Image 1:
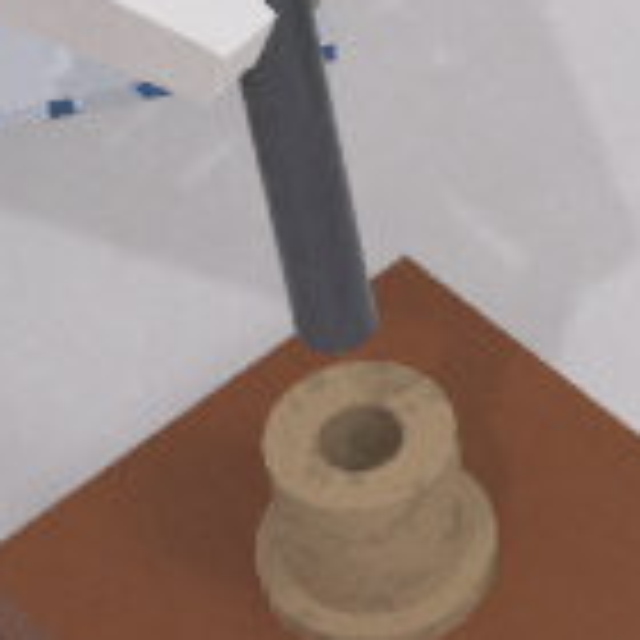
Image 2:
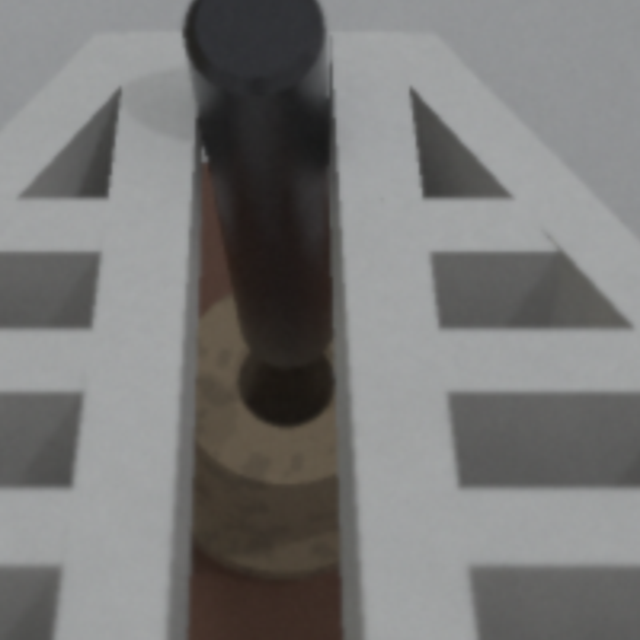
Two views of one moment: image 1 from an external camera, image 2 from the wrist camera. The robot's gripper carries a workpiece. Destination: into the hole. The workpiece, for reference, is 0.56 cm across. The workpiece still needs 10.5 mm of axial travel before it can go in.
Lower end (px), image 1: [337, 331]
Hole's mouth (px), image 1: [359, 434]
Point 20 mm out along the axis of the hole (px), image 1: [329, 239]
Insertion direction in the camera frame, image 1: [0.03, 0.72, 0.69]
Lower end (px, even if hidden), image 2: [288, 322]
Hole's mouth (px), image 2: [286, 379]
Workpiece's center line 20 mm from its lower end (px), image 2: [274, 203]
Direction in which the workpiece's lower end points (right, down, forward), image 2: [0.04, 0.35, 0.94]
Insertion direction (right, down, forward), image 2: [0.00, 0.45, 0.89]
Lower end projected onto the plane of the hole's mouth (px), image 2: [286, 388]
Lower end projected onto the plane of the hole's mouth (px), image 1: [353, 430]
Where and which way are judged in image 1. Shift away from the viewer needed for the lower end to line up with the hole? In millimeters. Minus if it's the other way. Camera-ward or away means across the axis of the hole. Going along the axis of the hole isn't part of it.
-0.4
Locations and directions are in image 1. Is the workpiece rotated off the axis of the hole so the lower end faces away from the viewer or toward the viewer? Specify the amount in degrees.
6.2° toward
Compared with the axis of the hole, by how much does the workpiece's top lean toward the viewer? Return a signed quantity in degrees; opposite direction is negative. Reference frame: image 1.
-6.2
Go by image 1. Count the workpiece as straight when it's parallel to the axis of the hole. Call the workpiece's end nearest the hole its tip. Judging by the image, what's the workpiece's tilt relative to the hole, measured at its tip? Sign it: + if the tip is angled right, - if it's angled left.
2.4°
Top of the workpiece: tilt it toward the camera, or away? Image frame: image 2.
Away
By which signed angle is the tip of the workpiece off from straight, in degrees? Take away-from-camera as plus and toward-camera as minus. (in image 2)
+6.3°
